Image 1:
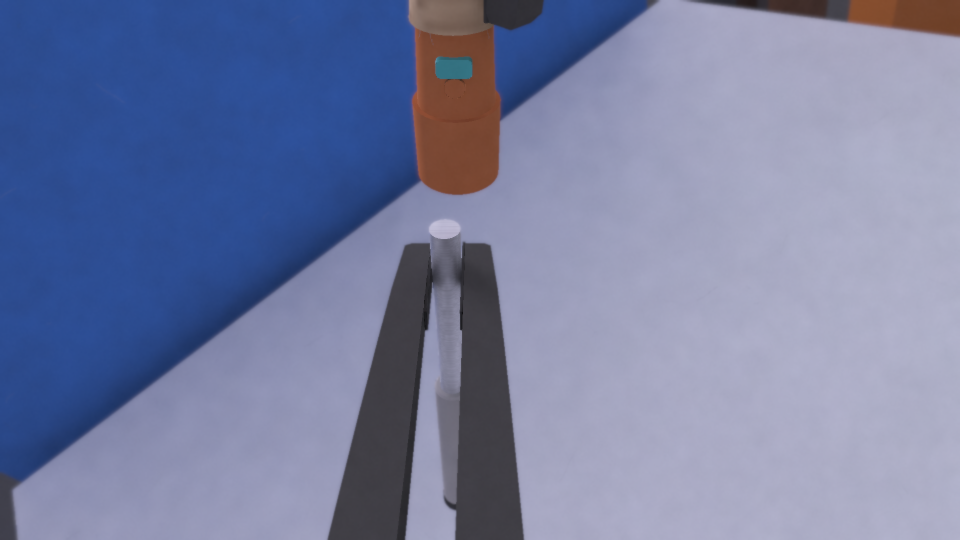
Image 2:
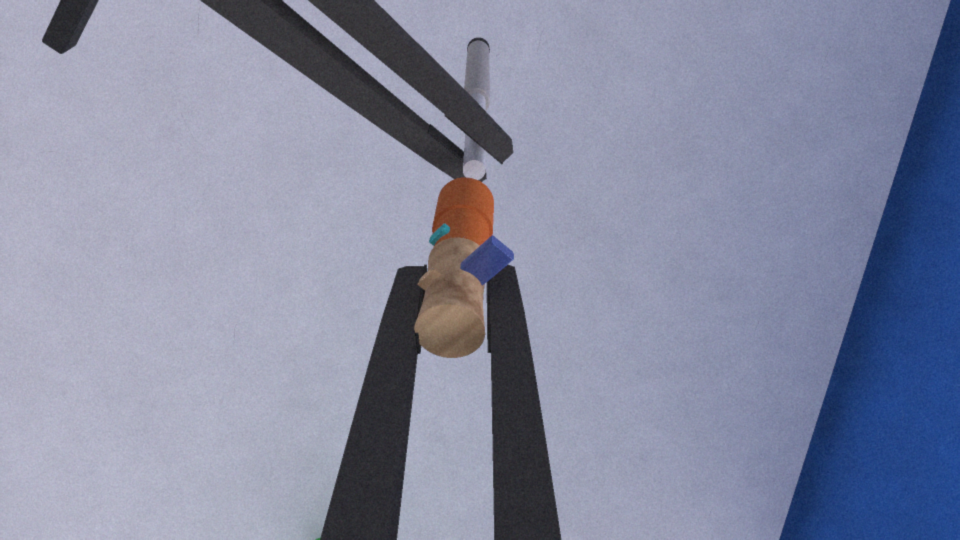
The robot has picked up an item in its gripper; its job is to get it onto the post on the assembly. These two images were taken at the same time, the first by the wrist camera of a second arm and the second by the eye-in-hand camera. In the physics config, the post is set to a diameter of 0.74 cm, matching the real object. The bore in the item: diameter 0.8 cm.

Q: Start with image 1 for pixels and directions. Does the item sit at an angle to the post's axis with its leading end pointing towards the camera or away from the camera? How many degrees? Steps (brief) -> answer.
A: Leading end at (458, 171)
30 mm back along its center line: (454, 32)
If it were straight, that would be at (454, 29)
The difference has a component of 2.7 px towards the camera
At about 2.08 px/mm, that's 2.7 / 2.08 = 1.3 mm
Its tail end leans asin(1.3 / 30) = 2° that way, so its leading end points away from the camera
Final answer: Away, 2 degrees
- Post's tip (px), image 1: (444, 228)
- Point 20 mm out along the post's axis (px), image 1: (440, 153)
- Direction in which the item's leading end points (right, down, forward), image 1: [0.00, 0.71, 0.71]
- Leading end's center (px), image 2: (466, 202)
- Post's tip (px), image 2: (474, 170)
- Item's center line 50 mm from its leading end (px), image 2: (453, 304)
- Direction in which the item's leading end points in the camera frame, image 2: [0.04, -0.58, 0.81]
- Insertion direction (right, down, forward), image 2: [0.01, -0.60, 0.80]
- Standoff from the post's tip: 15.6 mm
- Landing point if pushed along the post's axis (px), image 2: (467, 178)
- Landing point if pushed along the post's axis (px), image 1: (460, 228)
